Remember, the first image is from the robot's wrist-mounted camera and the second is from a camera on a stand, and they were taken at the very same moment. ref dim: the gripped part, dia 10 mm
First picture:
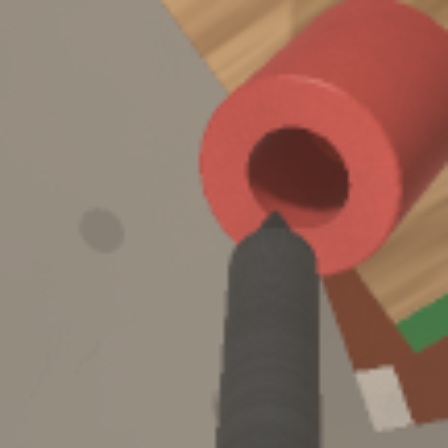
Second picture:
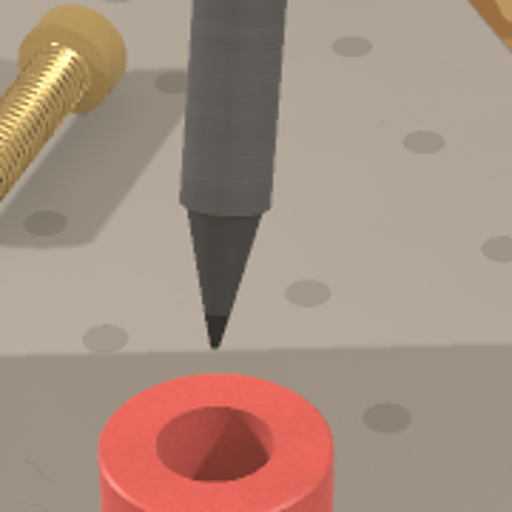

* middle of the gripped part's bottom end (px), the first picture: [275, 214]
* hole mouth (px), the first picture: [297, 178]
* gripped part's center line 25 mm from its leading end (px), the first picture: [272, 299]
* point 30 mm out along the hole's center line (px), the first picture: [207, 273]
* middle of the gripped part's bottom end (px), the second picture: [214, 347]
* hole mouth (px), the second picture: [215, 443]
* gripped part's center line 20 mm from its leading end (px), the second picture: [227, 171]
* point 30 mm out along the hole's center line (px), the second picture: [208, 223]
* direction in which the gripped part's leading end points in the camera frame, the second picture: [-0.06, 0.94, 0.33]
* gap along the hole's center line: 12 mm
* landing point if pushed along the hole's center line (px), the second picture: [217, 434]
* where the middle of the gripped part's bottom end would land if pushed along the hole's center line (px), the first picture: [309, 177]

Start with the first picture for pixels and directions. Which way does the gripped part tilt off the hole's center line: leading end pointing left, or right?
left

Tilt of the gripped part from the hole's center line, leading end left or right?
left

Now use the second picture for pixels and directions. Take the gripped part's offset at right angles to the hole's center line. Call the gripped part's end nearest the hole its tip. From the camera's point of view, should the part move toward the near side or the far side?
Toward the near side.
